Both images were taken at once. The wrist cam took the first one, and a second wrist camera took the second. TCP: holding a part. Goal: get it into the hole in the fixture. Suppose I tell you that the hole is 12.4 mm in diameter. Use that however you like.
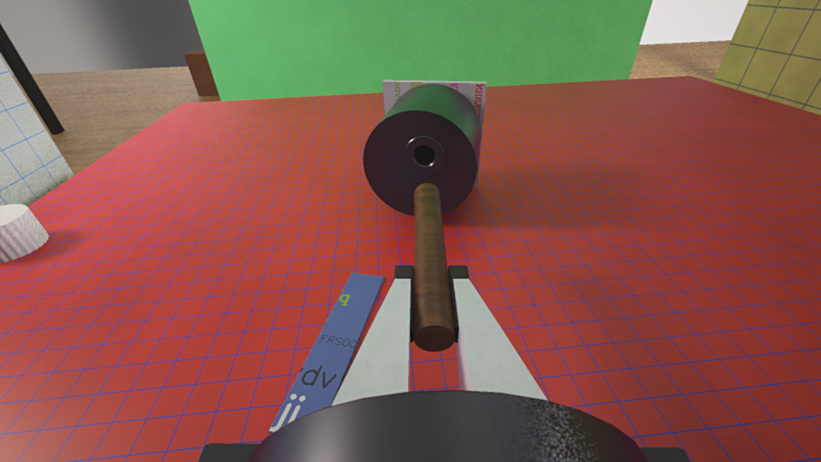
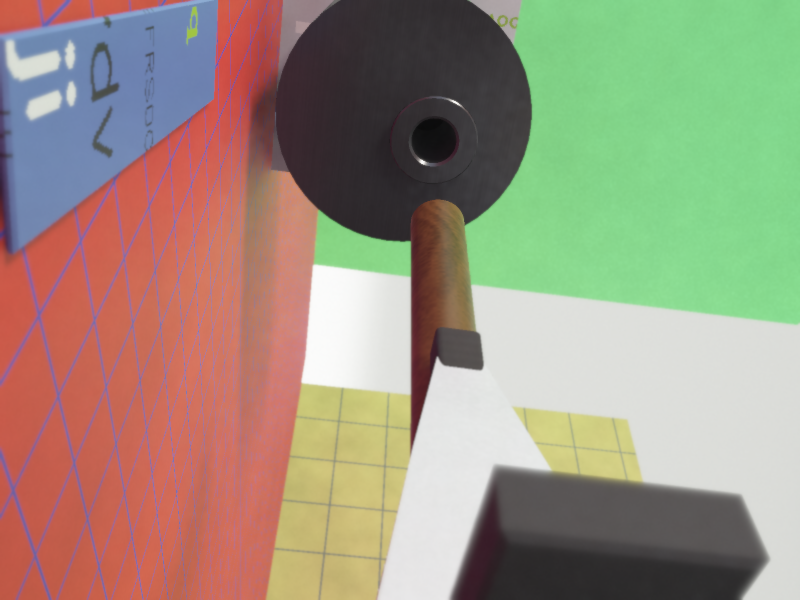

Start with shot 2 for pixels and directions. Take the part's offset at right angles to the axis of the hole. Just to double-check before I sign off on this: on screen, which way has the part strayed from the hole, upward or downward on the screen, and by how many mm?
Downward, 8.5 mm
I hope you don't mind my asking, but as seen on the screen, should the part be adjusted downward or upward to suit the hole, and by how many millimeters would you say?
Upward, 8.5 mm
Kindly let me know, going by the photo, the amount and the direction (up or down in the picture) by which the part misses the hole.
Down, 8.5 mm
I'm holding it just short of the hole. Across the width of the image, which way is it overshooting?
To the left.
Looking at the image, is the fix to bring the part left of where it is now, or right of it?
The fix is to bring it right.
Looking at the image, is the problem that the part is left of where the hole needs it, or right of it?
It's left of it.
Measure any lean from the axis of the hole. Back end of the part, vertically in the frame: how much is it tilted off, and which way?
11°, down
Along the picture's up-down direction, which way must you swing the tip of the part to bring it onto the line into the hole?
Downward
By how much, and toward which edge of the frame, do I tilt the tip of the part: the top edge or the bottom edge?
11° toward the bottom edge
